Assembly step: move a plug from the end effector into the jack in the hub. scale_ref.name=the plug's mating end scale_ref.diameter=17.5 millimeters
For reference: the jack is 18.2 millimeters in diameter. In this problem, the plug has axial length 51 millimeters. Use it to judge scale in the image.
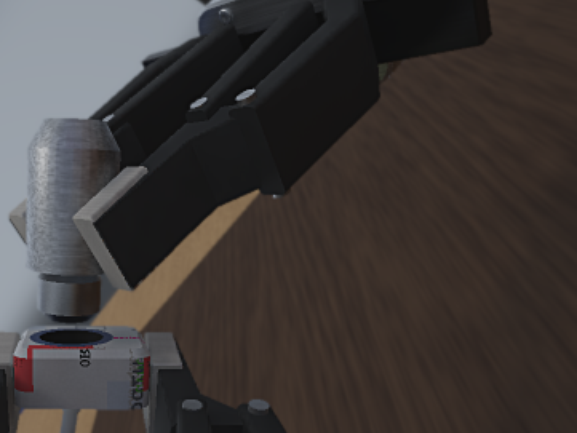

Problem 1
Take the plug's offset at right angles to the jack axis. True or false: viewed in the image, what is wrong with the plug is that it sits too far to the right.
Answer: False

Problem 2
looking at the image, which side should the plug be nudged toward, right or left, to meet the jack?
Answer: right

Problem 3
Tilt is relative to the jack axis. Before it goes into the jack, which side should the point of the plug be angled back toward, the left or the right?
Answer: It should be angled back toward the right.

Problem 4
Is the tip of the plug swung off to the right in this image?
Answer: No.

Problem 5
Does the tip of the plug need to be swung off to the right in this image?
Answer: Yes.

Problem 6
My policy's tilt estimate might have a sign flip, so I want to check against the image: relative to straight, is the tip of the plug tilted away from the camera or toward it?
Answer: The tip is tilted away from the camera.

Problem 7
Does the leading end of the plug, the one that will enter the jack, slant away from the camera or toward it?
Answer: away

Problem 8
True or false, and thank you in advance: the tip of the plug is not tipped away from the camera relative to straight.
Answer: False
